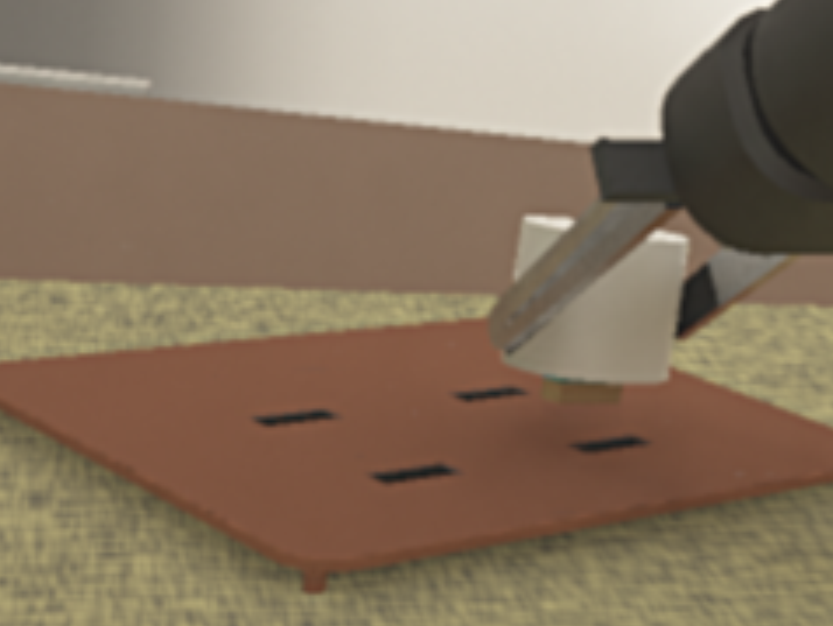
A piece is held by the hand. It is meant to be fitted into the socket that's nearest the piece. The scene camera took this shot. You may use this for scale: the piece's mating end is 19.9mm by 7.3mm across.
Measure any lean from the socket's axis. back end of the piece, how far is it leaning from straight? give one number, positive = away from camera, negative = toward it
+7°
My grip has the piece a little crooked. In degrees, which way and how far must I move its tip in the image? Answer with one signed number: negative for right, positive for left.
-3°
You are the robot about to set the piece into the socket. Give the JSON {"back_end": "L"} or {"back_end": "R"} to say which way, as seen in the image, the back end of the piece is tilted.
{"back_end": "R"}
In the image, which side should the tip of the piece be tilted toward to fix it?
Right
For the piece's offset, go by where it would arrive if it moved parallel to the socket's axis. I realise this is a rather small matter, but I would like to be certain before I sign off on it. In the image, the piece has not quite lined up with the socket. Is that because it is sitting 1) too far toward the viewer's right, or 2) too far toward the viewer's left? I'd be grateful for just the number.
2
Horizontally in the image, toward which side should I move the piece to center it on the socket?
The right.
